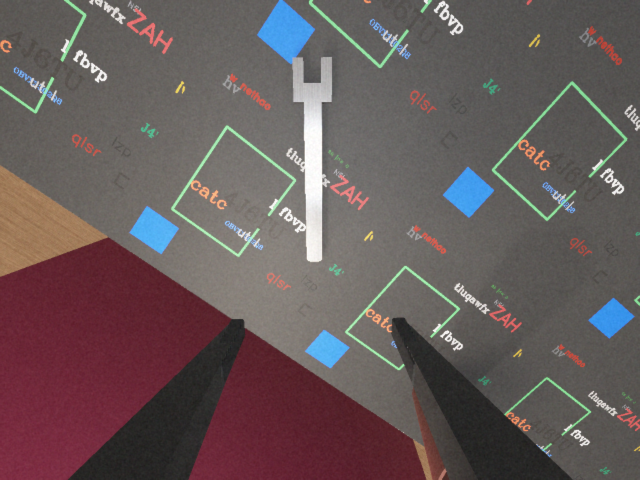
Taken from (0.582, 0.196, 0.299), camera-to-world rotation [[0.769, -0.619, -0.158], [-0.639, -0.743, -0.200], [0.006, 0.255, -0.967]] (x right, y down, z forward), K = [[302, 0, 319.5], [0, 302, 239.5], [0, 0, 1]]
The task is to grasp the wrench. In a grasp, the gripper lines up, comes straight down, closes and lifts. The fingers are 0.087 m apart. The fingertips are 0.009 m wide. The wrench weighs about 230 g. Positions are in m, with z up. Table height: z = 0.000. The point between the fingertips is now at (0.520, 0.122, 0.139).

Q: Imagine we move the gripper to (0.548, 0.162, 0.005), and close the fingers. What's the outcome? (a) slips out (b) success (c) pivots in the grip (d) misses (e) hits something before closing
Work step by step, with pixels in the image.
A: Open fingertips: (269, 210) and (358, 209)
Their height above the table: 0.005 m
Way in: clear.
The fingers overlap it by 0.004 m from their tips.
Width at the pads: 0.015 m
Once gripped, the pads press on it head-on.
Weight: about 230 g
Center of mass: (313, 158), 0.049 m horizontally from the middle of where it's gripped
The pads can hold that.
Answer: b

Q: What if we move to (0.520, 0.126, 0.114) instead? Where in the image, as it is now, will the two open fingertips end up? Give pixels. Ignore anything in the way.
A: (249, 302) and (378, 301)

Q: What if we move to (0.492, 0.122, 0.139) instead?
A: (210, 354) and (353, 353)

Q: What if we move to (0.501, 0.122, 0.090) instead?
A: (241, 306) and (355, 305)

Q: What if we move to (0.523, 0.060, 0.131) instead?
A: (315, 383) and (446, 382)

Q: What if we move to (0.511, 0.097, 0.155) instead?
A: (256, 382) and (409, 380)

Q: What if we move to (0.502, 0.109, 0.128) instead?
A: (242, 348) and (376, 347)

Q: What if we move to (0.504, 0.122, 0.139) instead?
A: (225, 342) and (369, 341)

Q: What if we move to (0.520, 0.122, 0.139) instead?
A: (244, 327) and (391, 326)
